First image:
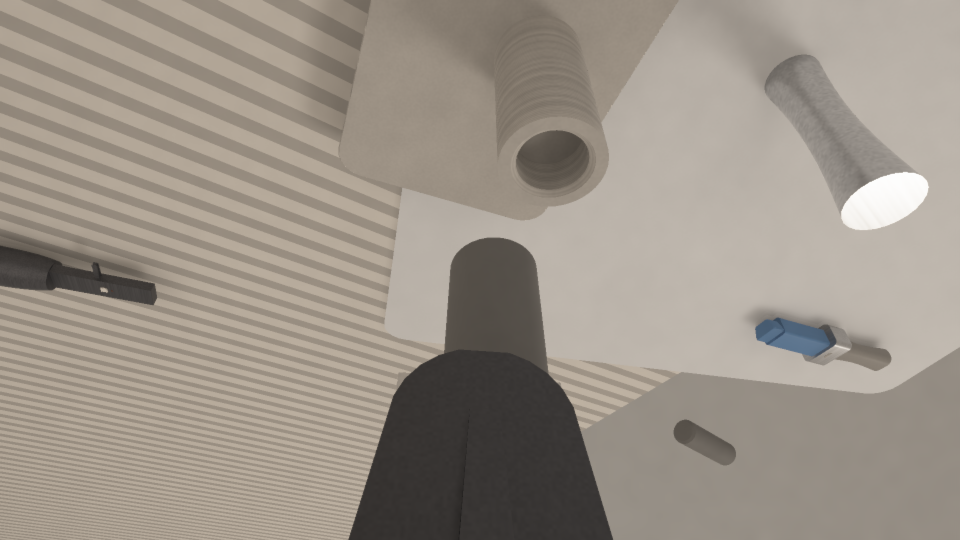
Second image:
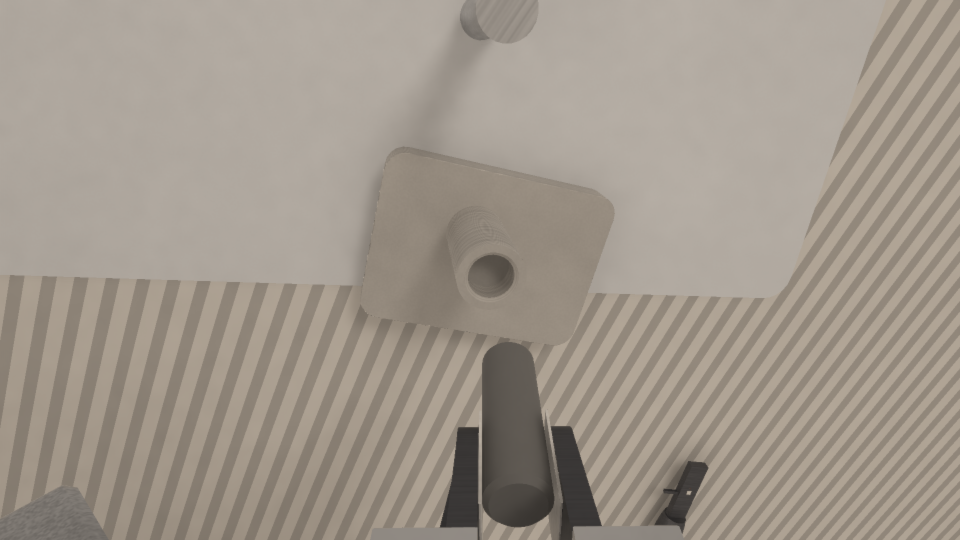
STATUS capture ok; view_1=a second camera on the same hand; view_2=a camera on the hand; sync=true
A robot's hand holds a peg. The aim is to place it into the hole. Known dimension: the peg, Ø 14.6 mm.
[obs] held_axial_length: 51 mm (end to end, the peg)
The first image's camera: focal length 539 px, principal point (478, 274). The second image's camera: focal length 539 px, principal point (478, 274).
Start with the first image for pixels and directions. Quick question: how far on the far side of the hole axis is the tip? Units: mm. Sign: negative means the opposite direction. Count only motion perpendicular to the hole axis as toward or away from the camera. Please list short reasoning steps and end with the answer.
The first image: tip at (493, 266), hole at (552, 165)
The second image: tip at (507, 361), hole at (491, 278)
Let g be the gap along the axis, d the offset away from the first image's camera, and s the offset to the right in the first image
s ≈ -12.7 mm
In the first image it looks 15.1 mm out along the axis: 0.62 g + 0.78 d + 0.07 s = 15.1
In the second image it looks -4.1 mm across the axis (right is positive): 1.0 d + 0.1 s = -4.1
Solving: g = 29.3 mm, d = -2.8 mm
=> -2.8
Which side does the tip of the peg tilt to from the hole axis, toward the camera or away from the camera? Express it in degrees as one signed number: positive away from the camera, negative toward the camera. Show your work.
Tip at (493, 266)
10 mm back along its center line: (494, 308)
If it were straight, that would be at (494, 313)
The difference has a component of 5.3 px toward the camera
At about 3.88 px/mm, that's 5.3 / 3.88 = 1.4 mm
Its back end leans asin(1.4 / 10) = 8° that way, so its tip points away from the camera
=> +8
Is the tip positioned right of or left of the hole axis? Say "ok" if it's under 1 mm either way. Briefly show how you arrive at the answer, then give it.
Tip at (493, 266), hole at (552, 165)
Gap along the axis ≈ 29.5 mm
Pushed straight in, it lands at (490, 160)
Its miss has a component of 61.5 px left
Scale that way ≈ 4.85 px/mm
Offset = 61.5 / 4.85 = 12.7 mm
=> left
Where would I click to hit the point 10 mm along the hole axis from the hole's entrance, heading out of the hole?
(557, 196)
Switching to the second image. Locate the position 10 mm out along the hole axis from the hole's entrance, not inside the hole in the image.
(496, 291)
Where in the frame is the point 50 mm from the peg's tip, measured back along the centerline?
(518, 502)
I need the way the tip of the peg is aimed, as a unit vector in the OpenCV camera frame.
[0.01, -0.42, 0.91]
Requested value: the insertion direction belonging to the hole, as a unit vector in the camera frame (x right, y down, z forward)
[-0.13, -0.39, 0.91]
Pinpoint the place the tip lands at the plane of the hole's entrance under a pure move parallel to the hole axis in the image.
(492, 313)
